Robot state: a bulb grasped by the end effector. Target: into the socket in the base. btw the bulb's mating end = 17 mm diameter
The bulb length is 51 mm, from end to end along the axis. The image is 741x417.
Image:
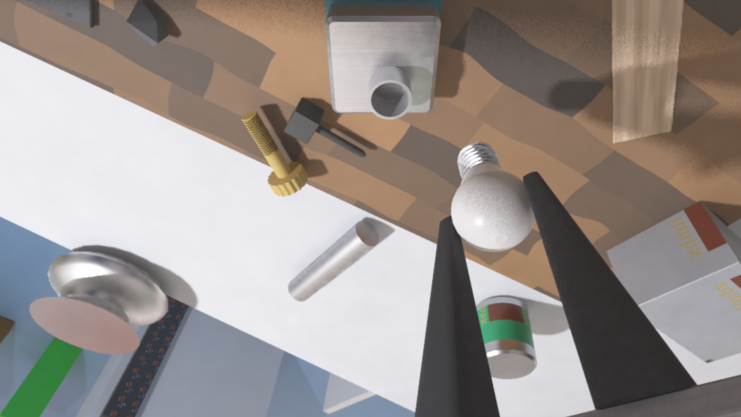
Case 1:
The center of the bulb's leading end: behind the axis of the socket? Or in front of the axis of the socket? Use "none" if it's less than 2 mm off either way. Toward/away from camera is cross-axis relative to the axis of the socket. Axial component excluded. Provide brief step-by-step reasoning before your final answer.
Leading end at (476, 157), socket at (390, 100)
Gap along the axis ≈ 29.5 mm
Pushed straight in, it lands at (466, 121)
Its miss has a component of 34.9 px away from the viewer
Scale that way ≈ 1.82 px/mm
Offset = 34.9 / 1.82 = 19.2 mm
So: Behind
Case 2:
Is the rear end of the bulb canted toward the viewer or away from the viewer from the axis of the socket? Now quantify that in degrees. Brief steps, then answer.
Leading end at (476, 157)
50 mm back along its center line: (500, 236)
If it were straight, that would be at (498, 241)
The difference has a component of 5.0 px toward the viewer
At about 1.88 px/mm, that's 5.0 / 1.88 = 2.7 mm
Its rear end leans asin(2.7 / 50) = 3° that way, so its leading end points away from the viewer
So: 3° toward
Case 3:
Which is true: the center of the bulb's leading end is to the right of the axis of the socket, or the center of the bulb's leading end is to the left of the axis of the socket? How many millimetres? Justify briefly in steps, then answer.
Leading end at (476, 157), socket at (390, 100)
Gap along the axis ≈ 29.5 mm
Pushed straight in, it lands at (466, 121)
Its miss has a component of 72.1 px to the right
Scale that way ≈ 2.11 px/mm
Offset = 72.1 / 2.11 = 34.2 mm
So: 34.2 mm right
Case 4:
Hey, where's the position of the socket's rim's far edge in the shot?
(393, 116)
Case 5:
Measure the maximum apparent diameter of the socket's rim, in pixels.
38
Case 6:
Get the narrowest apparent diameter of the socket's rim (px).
34
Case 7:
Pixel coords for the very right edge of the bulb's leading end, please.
(493, 154)
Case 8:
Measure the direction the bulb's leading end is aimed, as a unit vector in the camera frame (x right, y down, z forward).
[0.00, -0.65, 0.76]
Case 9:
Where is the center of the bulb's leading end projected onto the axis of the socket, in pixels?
(391, 135)
